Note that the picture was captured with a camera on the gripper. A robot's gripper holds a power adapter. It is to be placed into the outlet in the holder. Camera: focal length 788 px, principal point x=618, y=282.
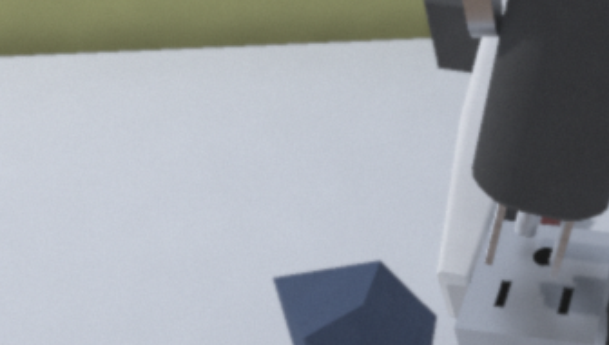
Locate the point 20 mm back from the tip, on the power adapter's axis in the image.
x=546, y=164
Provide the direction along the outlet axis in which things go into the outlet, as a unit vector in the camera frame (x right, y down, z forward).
[0.00, 0.65, 0.76]
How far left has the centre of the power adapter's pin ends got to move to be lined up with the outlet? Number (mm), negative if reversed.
-3
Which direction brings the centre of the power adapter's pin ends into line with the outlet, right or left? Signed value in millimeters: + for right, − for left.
+3
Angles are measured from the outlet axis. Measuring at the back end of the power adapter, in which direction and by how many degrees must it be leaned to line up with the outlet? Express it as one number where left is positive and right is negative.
+18°
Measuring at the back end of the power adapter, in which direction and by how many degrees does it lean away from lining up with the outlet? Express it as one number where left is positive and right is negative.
-18°
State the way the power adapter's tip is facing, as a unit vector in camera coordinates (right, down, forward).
[-0.28, 0.77, 0.57]
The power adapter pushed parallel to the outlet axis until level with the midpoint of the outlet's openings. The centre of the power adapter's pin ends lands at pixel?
x=524, y=262
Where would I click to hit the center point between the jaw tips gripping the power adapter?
x=587, y=30
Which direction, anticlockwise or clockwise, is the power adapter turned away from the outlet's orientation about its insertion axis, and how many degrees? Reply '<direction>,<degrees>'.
anticlockwise,9
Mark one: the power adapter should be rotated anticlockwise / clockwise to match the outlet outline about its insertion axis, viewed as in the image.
clockwise
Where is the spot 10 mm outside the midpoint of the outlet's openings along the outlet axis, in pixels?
x=535, y=244
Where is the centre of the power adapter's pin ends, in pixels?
x=523, y=248
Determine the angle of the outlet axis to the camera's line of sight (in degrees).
41
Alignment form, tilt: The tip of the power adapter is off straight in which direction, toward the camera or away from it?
The tip is off straight by 10° toward the camera.
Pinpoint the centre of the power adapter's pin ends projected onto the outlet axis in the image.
x=538, y=264
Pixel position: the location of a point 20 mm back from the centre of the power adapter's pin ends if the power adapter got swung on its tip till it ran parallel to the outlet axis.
x=513, y=174
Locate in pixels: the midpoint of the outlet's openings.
x=539, y=277
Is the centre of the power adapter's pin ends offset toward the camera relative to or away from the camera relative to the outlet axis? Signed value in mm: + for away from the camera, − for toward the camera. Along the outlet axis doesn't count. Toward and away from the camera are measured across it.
+5
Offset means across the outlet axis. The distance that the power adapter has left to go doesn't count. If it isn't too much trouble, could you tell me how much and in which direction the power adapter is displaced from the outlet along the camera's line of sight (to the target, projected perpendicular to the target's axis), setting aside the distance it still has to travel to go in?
5 mm away from the camera
